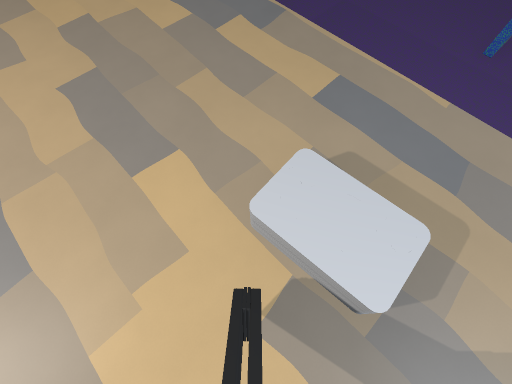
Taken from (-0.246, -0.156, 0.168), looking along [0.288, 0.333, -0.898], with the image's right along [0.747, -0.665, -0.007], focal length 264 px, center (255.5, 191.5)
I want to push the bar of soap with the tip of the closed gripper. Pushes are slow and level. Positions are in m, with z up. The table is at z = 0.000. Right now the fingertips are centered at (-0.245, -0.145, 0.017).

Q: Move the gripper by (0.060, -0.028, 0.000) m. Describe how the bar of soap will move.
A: It slides, and turns counterclockwise by about 30° (seen from above).
